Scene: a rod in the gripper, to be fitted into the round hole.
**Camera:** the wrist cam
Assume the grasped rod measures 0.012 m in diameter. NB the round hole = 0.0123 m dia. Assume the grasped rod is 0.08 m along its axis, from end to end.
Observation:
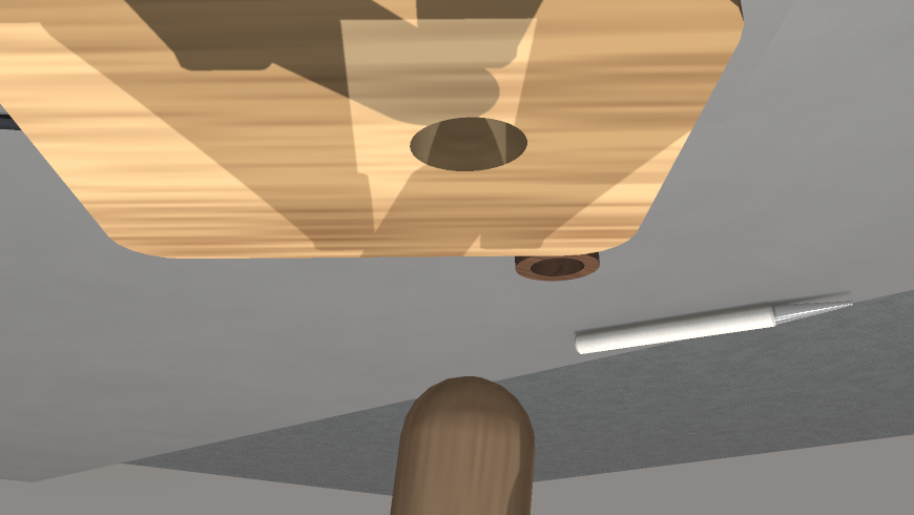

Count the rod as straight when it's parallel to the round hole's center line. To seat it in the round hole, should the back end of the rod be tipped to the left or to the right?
right
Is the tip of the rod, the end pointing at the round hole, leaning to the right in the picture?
Yes
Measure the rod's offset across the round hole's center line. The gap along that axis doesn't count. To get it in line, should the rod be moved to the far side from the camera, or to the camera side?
To the far side from the camera, 3 mm.
